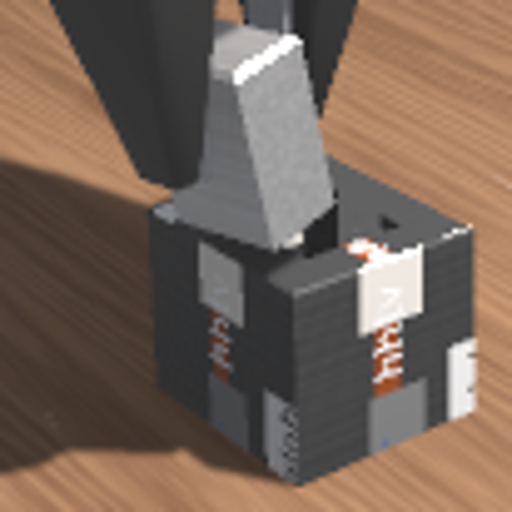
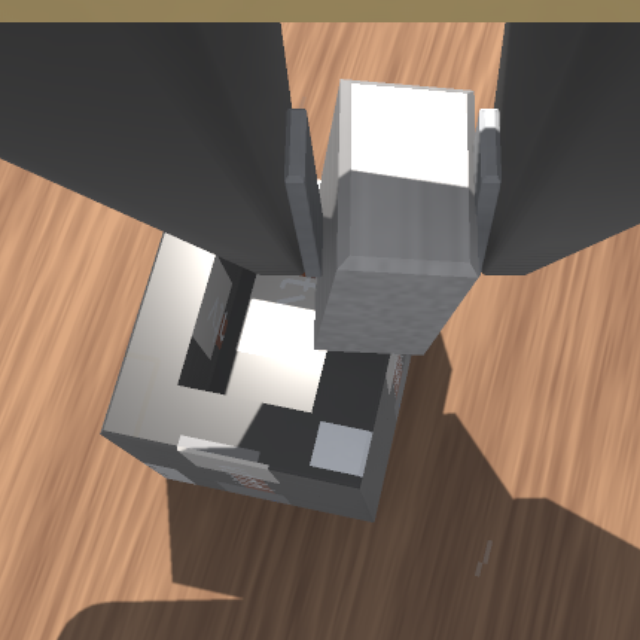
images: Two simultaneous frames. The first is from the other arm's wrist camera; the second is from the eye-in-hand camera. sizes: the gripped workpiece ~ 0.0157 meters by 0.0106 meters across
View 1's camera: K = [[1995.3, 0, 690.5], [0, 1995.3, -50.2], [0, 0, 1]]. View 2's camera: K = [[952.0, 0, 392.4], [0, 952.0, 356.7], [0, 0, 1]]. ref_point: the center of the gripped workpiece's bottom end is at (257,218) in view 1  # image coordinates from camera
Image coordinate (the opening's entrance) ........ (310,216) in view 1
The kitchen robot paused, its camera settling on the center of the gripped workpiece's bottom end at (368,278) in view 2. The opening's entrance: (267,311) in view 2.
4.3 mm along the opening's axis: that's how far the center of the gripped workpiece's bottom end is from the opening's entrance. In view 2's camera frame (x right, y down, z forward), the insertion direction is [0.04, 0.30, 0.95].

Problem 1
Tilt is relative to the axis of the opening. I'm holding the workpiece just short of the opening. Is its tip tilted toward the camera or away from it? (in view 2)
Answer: Away from the camera.
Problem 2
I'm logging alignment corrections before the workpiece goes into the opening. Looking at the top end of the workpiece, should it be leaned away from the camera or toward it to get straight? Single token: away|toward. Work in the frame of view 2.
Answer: away
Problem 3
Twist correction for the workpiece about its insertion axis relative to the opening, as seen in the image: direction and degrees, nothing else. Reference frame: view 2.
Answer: clockwise 12°
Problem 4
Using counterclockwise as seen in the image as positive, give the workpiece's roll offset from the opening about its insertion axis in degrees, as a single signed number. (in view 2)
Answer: 12
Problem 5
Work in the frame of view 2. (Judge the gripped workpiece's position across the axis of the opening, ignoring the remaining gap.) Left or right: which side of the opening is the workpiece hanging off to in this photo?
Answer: right
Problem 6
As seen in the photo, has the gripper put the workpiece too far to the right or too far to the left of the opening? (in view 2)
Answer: It has put it too far to the right.
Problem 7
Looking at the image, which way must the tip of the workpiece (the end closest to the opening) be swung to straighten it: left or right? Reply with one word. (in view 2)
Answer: right
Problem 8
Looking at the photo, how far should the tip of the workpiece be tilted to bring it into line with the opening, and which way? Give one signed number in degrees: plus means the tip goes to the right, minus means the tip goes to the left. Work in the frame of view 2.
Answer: 10°
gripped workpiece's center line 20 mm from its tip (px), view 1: (223,71)
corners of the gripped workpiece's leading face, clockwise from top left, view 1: (189,224), (241,186), (326,211), (275,251)
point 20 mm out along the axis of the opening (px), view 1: (306,66)
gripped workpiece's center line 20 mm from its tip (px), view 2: (401,193)
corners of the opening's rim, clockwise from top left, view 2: (226,216), (354,240), (311,412), (177,385)
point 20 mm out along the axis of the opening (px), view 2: (228,228)
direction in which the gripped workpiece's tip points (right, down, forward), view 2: [-0.16, 0.26, 0.95]
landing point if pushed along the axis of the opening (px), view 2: (371,294)
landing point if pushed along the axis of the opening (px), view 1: (258,251)
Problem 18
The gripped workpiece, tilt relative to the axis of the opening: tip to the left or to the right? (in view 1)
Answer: right
